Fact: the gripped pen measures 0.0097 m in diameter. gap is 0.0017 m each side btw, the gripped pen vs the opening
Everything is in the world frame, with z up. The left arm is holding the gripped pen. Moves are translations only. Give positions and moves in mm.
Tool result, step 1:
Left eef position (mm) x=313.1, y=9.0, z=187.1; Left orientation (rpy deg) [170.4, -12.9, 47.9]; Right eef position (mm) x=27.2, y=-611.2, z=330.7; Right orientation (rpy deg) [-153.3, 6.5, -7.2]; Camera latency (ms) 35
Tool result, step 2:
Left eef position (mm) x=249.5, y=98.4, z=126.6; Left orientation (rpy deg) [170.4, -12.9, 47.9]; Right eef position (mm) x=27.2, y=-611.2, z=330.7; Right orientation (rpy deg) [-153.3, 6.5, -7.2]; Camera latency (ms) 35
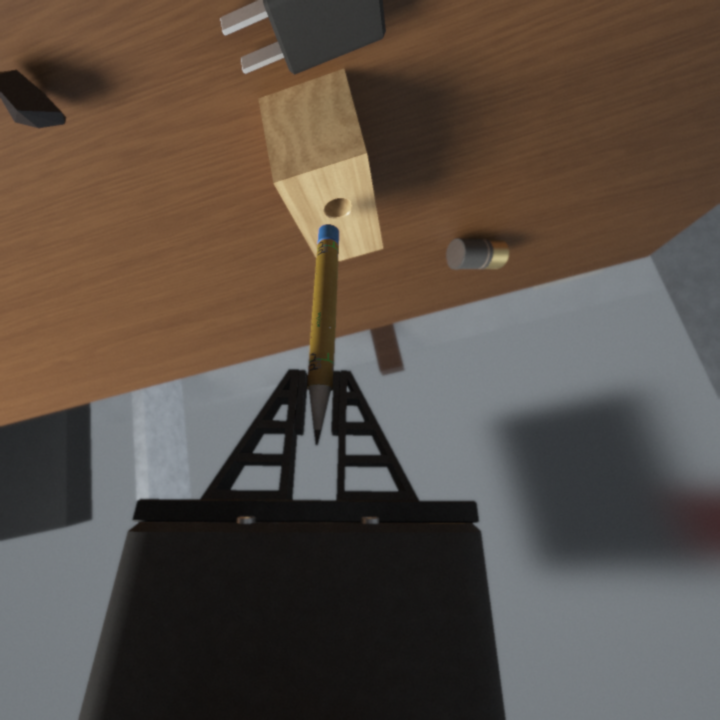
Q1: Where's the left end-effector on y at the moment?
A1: 98.4
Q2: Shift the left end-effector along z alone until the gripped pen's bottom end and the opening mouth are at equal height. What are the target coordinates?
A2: x=249.5, y=98.4, z=114.1
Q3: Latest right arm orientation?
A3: [-153.3, 6.5, -7.2]
